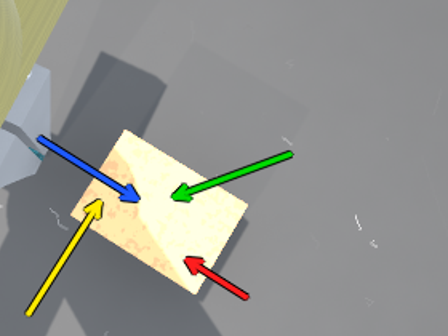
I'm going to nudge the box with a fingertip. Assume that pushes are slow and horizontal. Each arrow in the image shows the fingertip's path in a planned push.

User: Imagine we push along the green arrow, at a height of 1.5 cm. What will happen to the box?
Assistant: It slides along with almost no turn.
